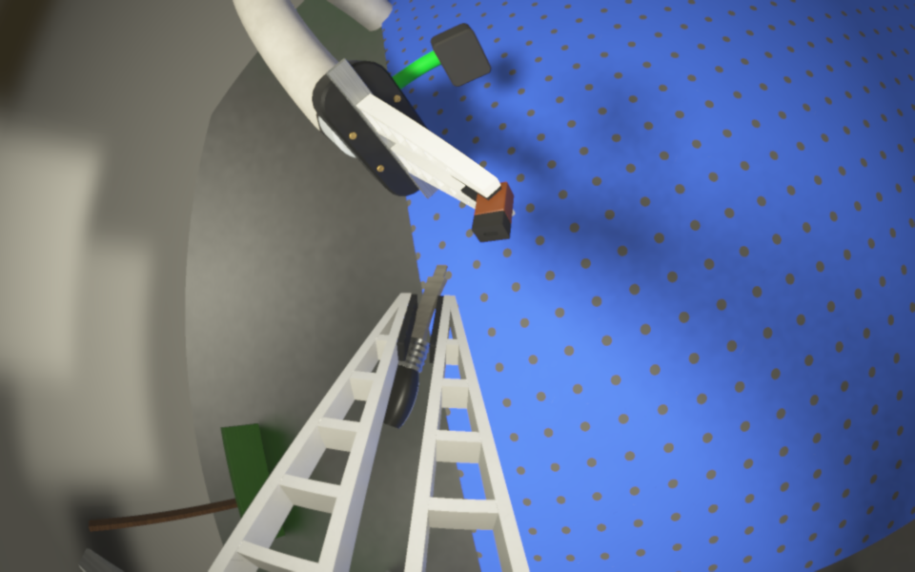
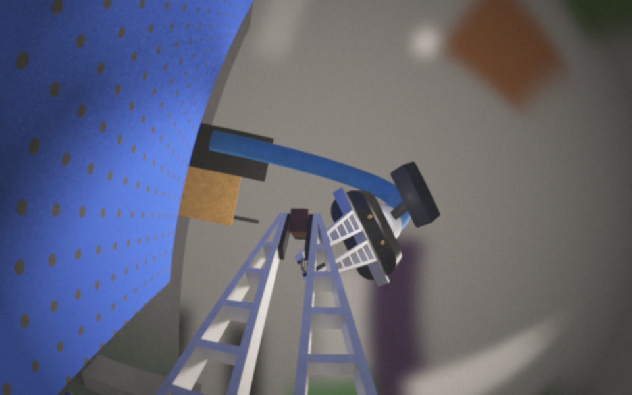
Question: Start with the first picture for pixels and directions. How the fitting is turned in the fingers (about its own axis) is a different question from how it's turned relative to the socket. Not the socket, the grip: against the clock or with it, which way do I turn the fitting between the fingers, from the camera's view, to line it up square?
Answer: with
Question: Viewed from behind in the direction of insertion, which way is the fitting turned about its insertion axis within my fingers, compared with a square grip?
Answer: Anticlockwise
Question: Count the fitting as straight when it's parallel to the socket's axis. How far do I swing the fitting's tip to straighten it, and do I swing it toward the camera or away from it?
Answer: 2°, away from the camera
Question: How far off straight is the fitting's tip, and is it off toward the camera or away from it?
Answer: 2°, toward the camera
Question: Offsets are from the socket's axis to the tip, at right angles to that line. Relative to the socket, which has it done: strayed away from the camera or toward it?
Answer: away
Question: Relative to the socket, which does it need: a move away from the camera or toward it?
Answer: toward
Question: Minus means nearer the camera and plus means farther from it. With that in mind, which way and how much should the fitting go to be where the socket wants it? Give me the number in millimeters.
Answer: -11.2 mm
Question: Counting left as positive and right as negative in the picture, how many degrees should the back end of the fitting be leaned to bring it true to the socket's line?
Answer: -8°
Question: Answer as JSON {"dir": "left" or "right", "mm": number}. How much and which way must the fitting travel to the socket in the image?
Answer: {"dir": "right", "mm": 17.0}
